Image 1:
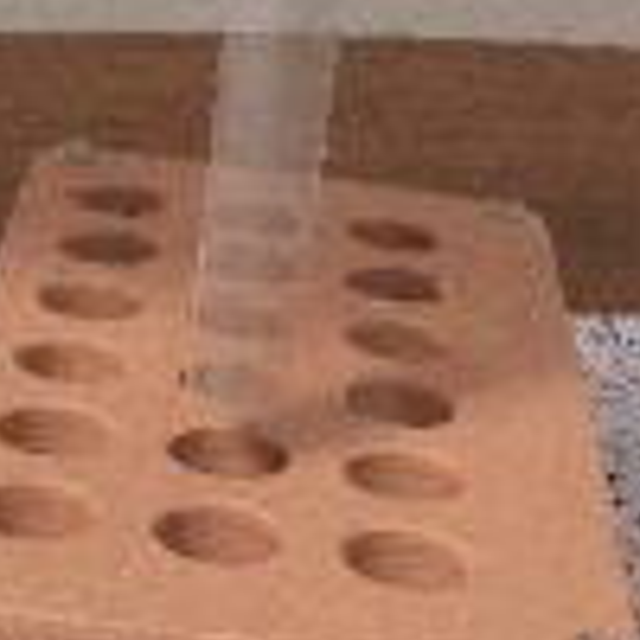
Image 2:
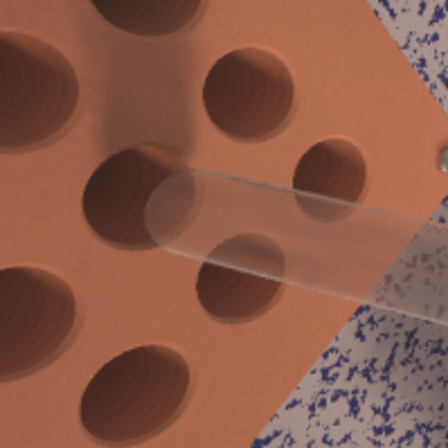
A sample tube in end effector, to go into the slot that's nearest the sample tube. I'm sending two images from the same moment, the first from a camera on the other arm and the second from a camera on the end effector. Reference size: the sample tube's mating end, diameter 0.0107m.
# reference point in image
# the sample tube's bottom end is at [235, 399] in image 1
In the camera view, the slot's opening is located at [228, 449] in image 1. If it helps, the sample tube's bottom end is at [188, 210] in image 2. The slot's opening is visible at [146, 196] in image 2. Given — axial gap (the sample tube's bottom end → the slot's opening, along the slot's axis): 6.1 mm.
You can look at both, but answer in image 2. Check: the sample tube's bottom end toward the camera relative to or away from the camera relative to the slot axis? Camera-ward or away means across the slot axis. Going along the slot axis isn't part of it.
Away
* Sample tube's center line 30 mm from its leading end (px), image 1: [270, 120]
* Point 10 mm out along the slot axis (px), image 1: [240, 361]
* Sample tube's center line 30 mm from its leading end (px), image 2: [388, 259]
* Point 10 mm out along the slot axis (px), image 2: [208, 212]
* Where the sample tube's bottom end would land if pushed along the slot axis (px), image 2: [151, 200]
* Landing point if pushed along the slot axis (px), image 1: [228, 452]
